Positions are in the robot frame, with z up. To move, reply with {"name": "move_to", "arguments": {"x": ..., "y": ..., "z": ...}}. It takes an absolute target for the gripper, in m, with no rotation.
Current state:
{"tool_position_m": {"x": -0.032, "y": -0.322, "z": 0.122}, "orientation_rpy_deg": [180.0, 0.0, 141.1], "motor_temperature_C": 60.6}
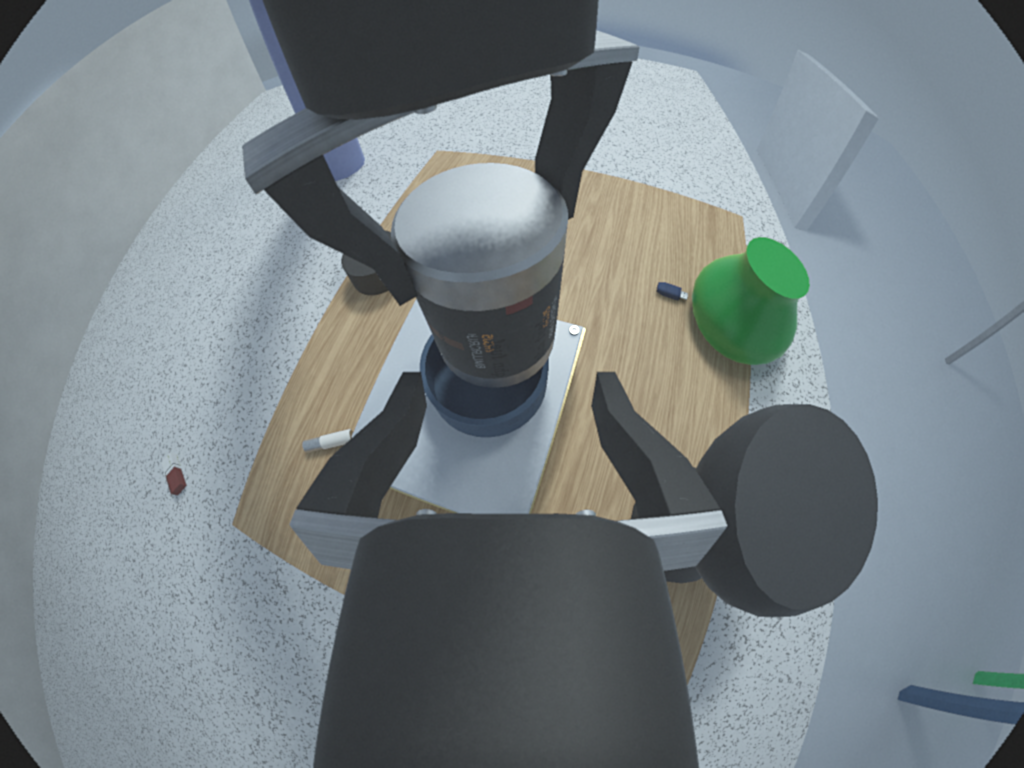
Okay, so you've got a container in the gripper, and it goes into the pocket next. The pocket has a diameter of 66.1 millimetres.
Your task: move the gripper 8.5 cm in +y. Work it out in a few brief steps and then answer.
Now at {"x": -0.032, "y": -0.322, "z": 0.122}
Move by {"x": 0.000, "y": 0.085, "z": 0.000}
x: -0.032 + 0.000 = -0.032
y: -0.322 + 0.085 = -0.237
z: 0.122 + 0.000 = 0.122
Answer: {"name": "move_to", "arguments": {"x": -0.032, "y": -0.237, "z": 0.122}}
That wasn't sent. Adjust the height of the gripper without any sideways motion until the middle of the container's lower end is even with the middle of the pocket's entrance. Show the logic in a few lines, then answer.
Now at {"x": -0.032, "y": -0.322, "z": 0.122}
Move by {"x": 0.000, "y": 0.000, "z": -0.008}
x: -0.032 + 0.000 = -0.032
y: -0.322 + 0.000 = -0.322
z: 0.122 - 0.008 = 0.114
Answer: {"name": "move_to", "arguments": {"x": -0.032, "y": -0.322, "z": 0.114}}
